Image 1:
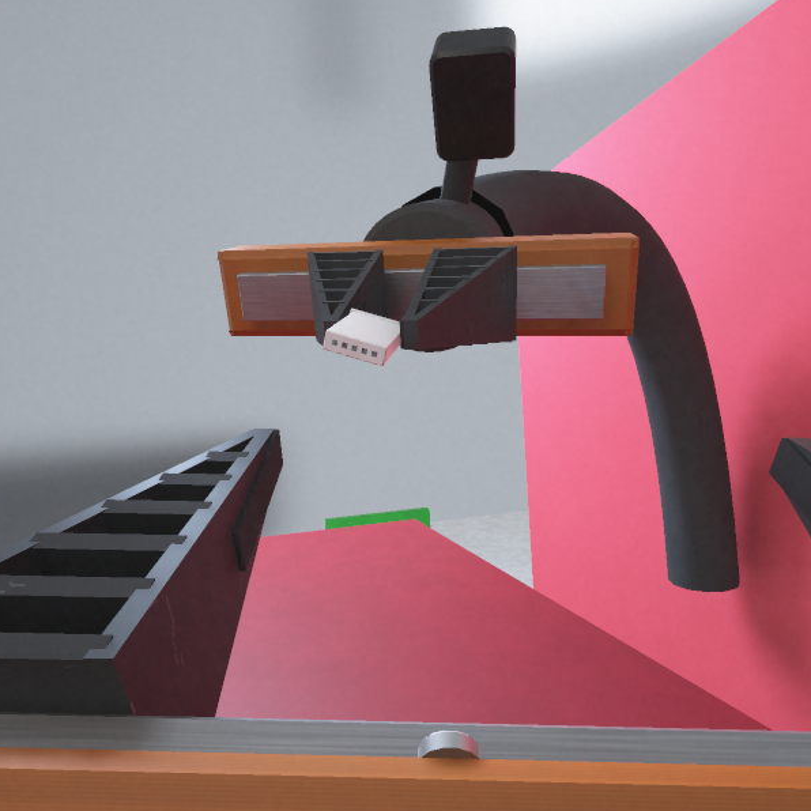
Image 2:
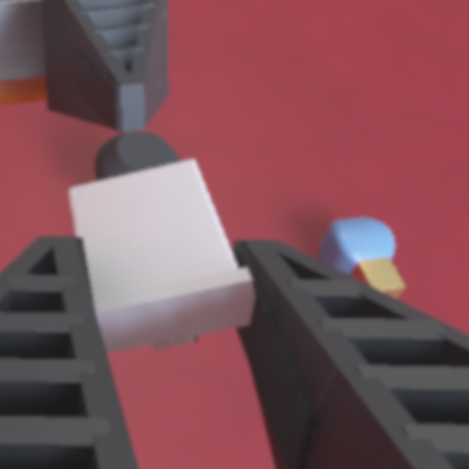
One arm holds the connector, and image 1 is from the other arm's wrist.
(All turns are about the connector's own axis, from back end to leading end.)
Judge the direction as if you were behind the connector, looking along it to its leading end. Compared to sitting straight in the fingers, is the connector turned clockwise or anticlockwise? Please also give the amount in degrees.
16 degrees anticlockwise
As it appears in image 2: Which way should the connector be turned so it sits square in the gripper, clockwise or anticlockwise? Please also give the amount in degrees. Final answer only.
16 degrees clockwise
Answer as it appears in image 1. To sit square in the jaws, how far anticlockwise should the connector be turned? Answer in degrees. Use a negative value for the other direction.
+16
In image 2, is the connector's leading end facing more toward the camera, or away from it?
Away
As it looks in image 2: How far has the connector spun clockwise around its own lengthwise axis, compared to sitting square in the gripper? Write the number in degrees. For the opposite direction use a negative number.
-16
